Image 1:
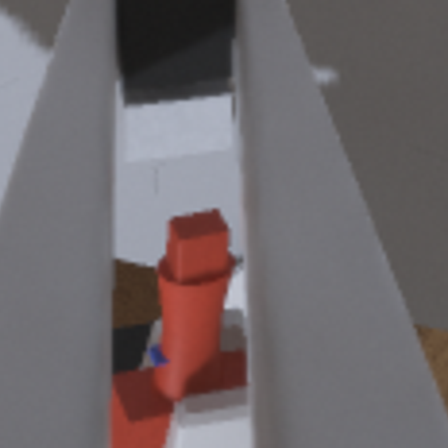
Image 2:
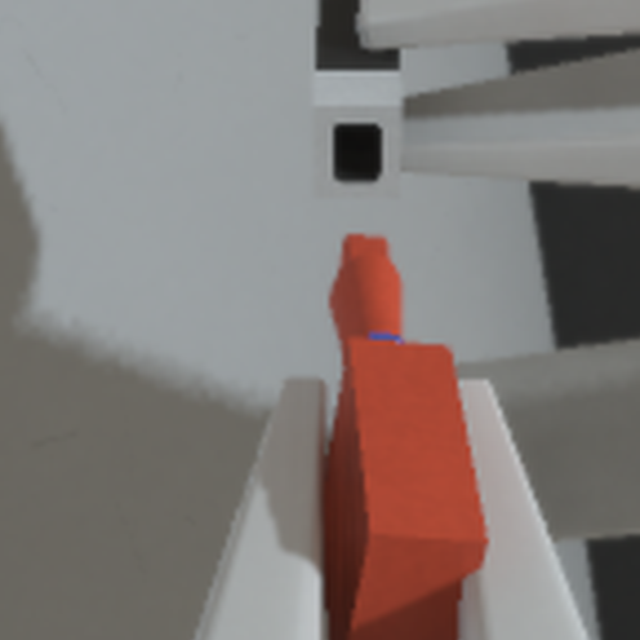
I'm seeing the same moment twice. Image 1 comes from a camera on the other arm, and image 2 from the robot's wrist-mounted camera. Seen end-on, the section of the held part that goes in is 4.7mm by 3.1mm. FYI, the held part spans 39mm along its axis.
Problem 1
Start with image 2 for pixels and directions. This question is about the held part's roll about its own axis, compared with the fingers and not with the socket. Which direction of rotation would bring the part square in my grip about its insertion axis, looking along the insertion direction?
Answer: Counterclockwise
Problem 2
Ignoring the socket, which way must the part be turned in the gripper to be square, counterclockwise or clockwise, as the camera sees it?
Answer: It must be turned counterclockwise in the gripper.
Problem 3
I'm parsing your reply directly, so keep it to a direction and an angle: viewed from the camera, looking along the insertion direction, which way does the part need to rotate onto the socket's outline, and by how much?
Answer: counterclockwise 8°
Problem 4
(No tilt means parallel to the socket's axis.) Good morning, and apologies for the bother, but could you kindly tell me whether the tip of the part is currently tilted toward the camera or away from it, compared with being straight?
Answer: Away
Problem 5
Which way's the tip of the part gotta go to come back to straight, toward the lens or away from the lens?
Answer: Toward
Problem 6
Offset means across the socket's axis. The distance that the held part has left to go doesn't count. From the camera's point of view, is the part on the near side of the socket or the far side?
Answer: The far side.
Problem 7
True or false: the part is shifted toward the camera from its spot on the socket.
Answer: False
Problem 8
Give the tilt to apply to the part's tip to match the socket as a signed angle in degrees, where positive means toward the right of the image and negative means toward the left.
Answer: +4°
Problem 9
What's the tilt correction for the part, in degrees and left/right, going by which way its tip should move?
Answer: 4° right
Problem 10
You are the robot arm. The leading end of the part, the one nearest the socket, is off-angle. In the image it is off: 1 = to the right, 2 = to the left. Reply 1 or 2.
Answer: 2
